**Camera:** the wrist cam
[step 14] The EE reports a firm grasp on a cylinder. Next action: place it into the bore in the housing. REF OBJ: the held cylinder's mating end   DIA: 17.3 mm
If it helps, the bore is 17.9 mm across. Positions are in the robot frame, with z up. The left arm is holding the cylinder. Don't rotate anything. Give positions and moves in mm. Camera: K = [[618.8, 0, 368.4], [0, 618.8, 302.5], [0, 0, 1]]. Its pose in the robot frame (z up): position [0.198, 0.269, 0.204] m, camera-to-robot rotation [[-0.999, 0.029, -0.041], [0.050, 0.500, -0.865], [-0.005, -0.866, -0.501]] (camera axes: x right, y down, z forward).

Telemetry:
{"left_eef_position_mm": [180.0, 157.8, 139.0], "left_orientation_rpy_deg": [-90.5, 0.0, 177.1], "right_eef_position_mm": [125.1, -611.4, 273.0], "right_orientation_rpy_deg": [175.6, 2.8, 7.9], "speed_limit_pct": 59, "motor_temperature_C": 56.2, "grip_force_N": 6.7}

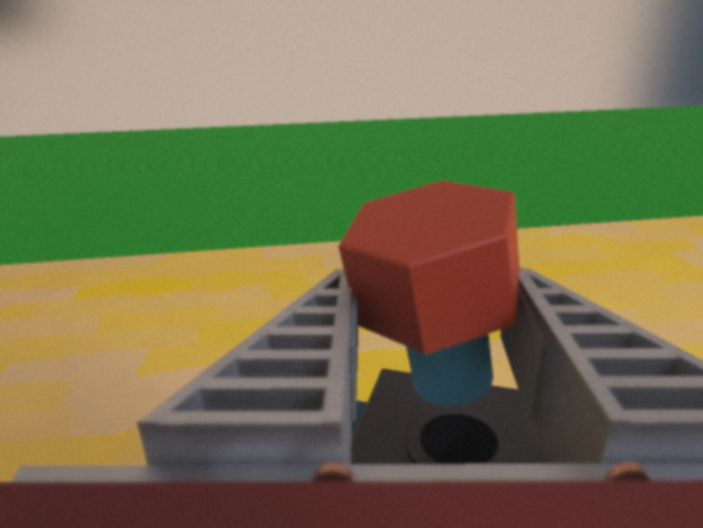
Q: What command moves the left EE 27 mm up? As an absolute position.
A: [180.0, 157.8, 166.0]

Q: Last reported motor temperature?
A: 56.2 C
